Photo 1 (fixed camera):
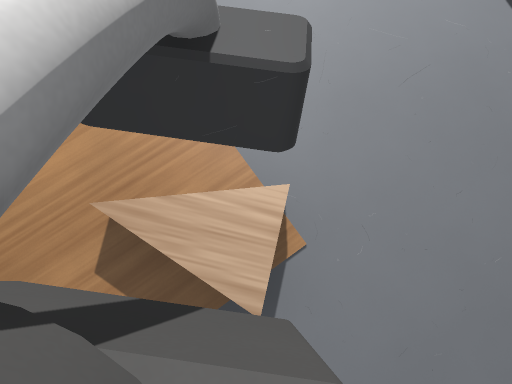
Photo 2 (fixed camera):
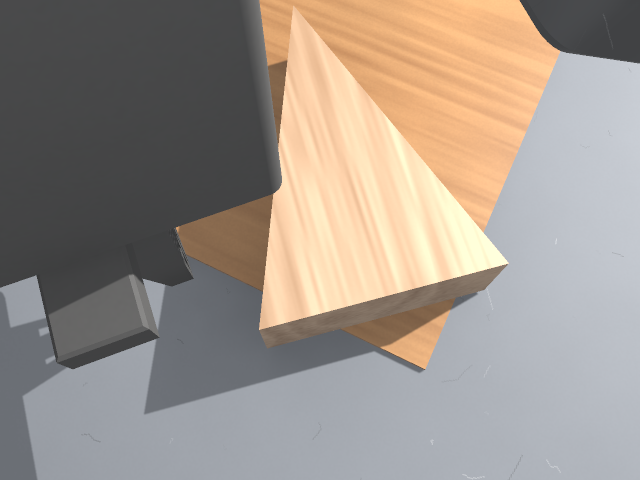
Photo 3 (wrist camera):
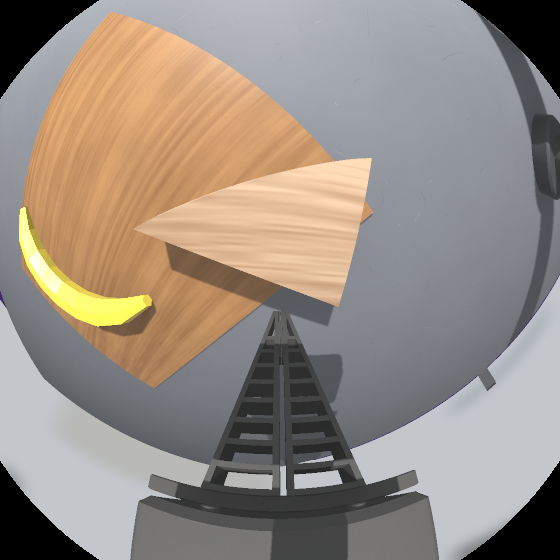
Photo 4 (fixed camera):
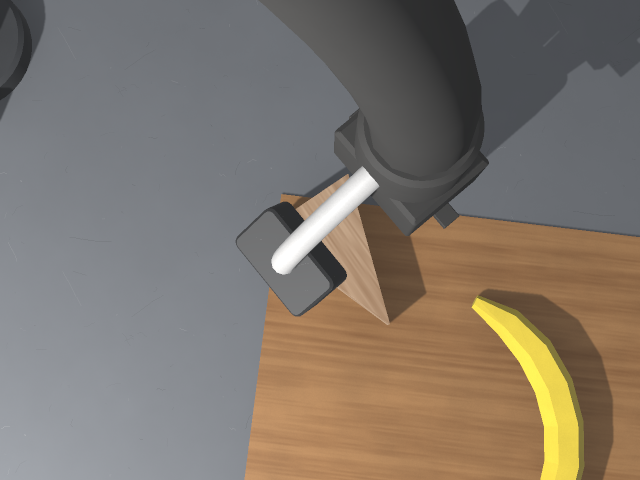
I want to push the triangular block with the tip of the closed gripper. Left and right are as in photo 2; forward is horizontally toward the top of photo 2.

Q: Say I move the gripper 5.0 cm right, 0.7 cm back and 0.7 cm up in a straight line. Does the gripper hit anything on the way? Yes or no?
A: Yes
